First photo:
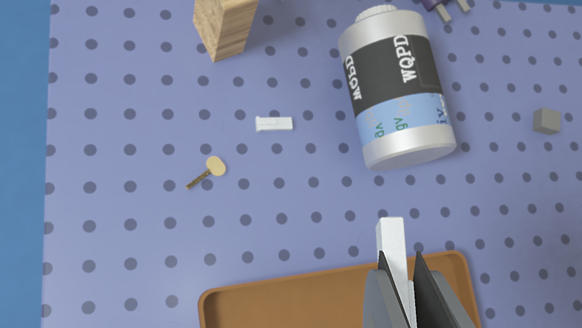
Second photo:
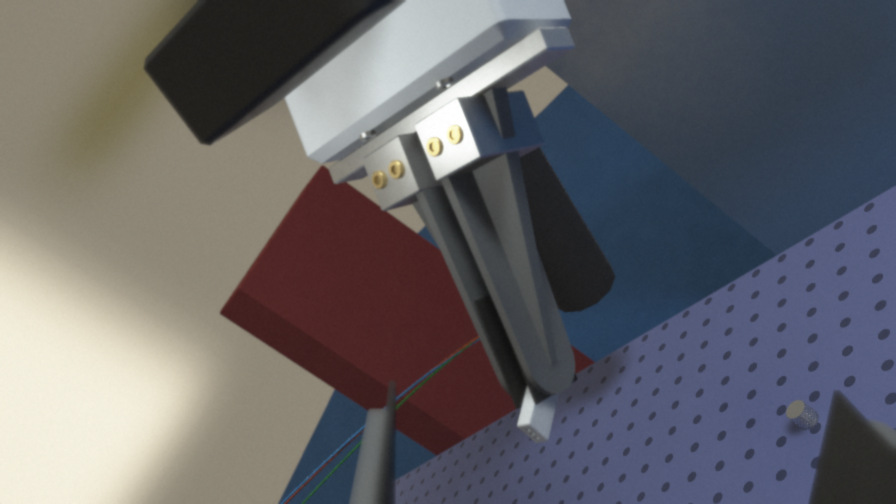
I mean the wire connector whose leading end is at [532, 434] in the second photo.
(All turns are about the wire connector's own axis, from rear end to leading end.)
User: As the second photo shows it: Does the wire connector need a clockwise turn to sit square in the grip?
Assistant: No
